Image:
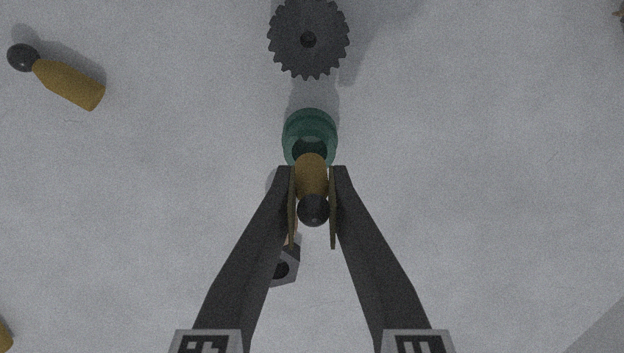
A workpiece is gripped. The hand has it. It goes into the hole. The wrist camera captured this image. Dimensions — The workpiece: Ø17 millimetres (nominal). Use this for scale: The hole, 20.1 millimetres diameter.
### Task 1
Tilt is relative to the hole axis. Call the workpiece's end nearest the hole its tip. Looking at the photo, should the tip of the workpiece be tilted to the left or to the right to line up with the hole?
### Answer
To the right.
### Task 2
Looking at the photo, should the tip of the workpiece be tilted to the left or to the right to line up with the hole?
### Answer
To the right.
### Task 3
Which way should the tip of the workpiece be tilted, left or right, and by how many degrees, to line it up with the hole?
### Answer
Right, 2 degrees
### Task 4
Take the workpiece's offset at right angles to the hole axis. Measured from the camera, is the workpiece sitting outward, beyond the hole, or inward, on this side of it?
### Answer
Outward
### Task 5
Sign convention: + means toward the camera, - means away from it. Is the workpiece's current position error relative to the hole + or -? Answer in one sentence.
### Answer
The error is -.
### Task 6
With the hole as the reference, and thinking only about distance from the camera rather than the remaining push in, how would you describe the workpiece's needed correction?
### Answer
Closer to the camera
